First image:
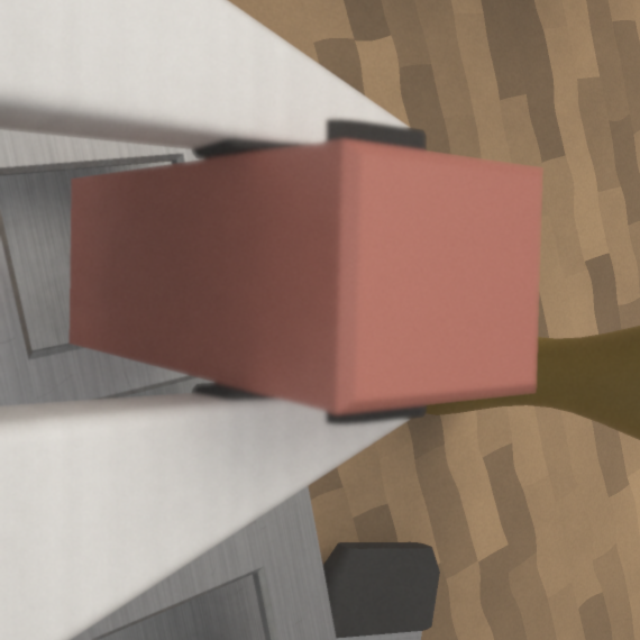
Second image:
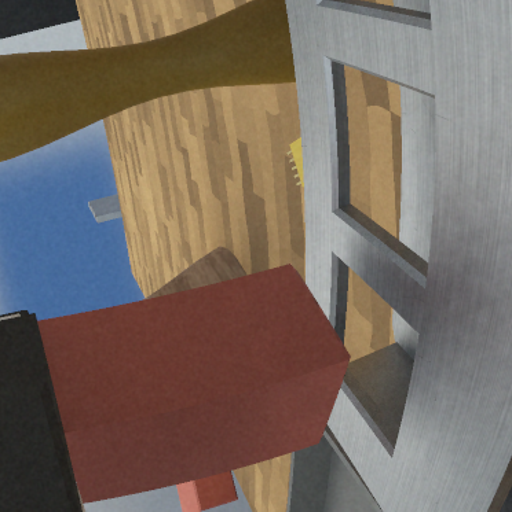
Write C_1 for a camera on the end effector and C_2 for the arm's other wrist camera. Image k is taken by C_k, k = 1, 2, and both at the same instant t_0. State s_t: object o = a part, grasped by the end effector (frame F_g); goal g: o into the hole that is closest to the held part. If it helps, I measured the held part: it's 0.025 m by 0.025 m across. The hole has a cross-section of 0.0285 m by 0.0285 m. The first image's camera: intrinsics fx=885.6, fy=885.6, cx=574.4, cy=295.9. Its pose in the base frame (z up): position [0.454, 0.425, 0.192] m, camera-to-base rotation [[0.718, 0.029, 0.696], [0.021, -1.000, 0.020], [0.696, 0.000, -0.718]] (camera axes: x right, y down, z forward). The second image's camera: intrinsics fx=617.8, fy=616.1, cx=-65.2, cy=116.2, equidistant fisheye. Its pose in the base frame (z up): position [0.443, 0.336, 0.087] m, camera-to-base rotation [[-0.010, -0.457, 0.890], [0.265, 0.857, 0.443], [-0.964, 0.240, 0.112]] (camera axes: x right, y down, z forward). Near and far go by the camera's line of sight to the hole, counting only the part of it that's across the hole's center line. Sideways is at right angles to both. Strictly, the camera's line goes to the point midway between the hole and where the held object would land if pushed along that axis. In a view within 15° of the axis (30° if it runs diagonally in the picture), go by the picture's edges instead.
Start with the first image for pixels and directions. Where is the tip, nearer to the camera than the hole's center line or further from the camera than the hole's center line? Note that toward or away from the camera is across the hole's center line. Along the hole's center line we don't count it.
Further
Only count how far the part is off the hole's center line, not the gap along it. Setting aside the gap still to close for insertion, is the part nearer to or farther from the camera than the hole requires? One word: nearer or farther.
farther
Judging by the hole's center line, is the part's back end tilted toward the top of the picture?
No
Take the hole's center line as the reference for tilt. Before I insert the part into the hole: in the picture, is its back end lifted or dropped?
Dropped
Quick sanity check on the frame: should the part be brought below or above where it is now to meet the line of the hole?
Above
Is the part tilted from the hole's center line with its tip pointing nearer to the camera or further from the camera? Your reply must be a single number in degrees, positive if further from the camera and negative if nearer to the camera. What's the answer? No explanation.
-1
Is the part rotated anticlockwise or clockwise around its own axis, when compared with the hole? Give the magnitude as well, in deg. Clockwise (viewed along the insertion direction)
11° clockwise
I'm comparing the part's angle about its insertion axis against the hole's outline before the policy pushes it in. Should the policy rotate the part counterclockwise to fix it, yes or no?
Yes.
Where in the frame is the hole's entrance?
(110, 250)
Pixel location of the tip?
(152, 263)
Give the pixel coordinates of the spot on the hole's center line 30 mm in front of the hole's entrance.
(176, 243)
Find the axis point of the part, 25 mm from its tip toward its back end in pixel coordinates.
(219, 266)
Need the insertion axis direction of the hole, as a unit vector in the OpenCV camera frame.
[-0.70, 0.00, 0.72]
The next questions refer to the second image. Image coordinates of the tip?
(312, 353)
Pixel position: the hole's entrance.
(365, 354)
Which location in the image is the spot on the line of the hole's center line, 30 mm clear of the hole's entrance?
(223, 406)
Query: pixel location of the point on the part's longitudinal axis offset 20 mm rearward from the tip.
(214, 381)
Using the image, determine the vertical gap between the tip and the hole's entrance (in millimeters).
10.7
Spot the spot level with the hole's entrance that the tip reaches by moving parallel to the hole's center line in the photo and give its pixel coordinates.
(359, 334)
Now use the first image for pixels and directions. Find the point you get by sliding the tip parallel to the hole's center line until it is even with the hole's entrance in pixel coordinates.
(130, 264)
